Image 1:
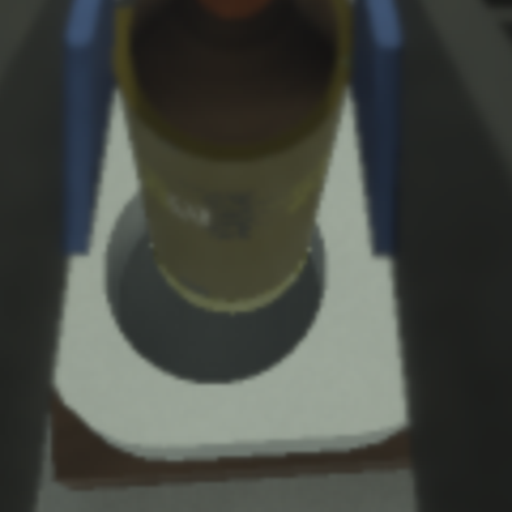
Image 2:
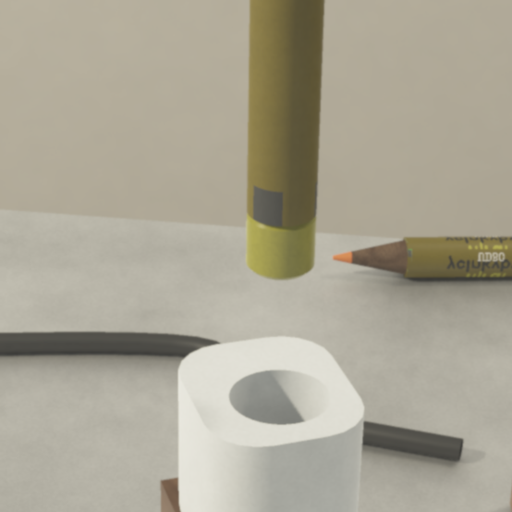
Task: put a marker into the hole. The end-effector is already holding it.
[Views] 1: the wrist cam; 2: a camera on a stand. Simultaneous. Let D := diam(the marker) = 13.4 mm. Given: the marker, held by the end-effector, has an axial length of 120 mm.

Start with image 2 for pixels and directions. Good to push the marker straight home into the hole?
Yes. It's lined up and straight, so slide it straight in.
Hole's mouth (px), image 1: [215, 269]
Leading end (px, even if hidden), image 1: [231, 232]
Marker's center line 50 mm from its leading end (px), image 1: [232, 152]
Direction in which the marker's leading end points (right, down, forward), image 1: [-0.05, 0.31, 0.95]
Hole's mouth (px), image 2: [280, 396]
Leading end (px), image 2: [280, 266]
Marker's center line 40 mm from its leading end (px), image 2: [285, 73]
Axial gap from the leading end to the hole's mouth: 29.2 mm
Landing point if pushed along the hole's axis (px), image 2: [276, 392]
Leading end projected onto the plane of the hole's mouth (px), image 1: [233, 265]
